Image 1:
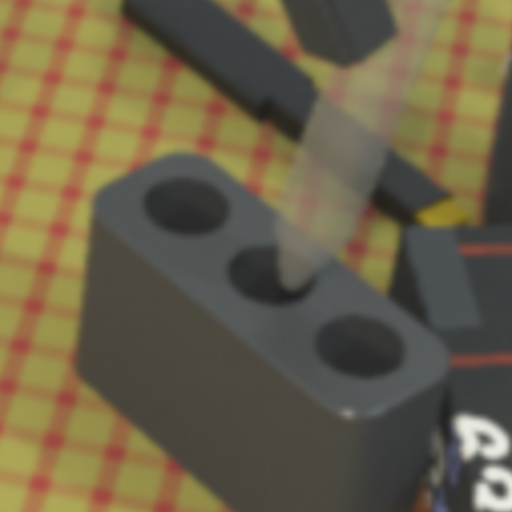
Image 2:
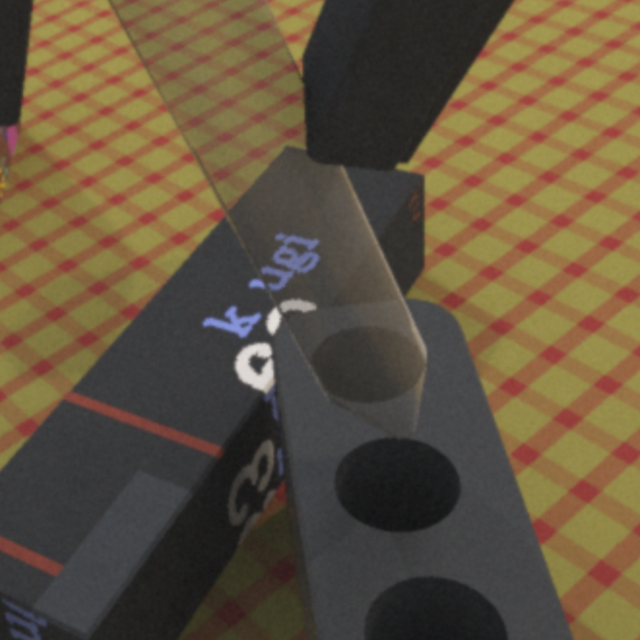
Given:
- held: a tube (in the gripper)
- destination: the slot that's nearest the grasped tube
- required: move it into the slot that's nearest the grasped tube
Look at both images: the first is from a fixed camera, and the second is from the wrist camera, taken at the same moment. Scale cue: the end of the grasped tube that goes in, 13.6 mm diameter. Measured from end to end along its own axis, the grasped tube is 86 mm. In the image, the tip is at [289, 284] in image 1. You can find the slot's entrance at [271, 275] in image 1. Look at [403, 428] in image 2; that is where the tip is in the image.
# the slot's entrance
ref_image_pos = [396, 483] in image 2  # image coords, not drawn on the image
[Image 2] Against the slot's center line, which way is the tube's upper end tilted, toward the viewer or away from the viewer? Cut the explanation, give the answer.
toward

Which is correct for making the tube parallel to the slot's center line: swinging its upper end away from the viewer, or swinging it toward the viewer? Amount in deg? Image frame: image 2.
away, 4°

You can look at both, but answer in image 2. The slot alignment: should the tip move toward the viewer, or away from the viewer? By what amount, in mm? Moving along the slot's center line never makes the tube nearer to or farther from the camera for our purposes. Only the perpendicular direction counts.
toward, 6.2 mm

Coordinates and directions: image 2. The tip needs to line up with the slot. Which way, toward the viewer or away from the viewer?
toward

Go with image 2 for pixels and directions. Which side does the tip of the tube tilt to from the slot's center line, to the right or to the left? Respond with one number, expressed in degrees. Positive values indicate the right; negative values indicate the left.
17

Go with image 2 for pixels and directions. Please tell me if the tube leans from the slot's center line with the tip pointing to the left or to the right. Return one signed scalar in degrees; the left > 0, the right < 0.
-17

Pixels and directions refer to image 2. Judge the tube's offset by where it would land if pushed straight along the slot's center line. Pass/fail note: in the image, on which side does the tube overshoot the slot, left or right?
Right

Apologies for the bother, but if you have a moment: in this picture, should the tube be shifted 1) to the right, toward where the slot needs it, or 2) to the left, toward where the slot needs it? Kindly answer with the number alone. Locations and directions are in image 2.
2

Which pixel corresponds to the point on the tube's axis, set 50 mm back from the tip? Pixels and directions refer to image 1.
[394, 22]

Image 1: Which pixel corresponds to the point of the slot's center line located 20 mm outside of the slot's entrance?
[287, 185]

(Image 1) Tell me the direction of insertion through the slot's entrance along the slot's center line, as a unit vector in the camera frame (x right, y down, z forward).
[-0.04, 0.66, 0.75]

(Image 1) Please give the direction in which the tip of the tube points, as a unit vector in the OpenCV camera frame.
[-0.26, 0.77, 0.58]

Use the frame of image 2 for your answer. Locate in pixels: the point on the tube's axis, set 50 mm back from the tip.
[255, 133]

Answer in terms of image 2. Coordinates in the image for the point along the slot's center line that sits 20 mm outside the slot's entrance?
[394, 367]

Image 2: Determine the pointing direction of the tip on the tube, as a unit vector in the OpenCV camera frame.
[0.44, 0.71, 0.55]

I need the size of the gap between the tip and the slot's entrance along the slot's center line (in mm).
3.3 mm

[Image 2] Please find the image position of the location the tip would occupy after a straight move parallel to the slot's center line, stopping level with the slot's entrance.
[403, 446]

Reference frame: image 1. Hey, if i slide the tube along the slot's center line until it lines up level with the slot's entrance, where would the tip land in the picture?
[286, 298]

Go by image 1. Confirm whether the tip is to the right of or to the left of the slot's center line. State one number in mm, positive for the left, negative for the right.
-3.3

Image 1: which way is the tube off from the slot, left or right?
right
